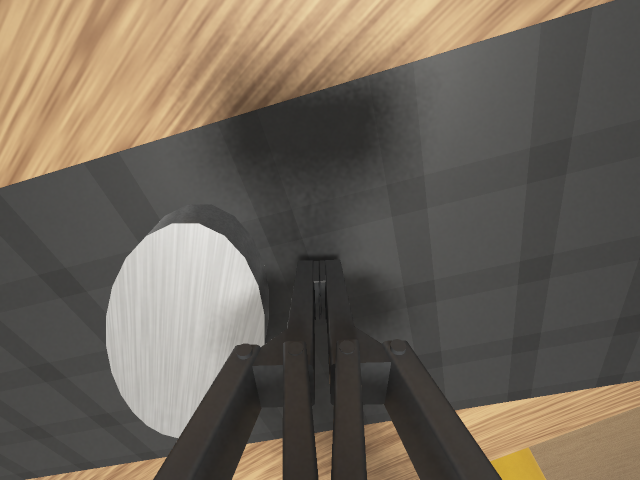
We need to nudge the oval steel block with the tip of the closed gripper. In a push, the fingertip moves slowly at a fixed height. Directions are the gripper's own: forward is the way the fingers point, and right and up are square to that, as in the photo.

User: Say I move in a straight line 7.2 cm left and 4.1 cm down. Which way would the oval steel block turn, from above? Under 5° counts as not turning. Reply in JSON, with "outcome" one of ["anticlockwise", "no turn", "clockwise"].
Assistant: {"outcome": "anticlockwise"}

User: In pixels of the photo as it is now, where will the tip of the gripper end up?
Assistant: [183, 345]
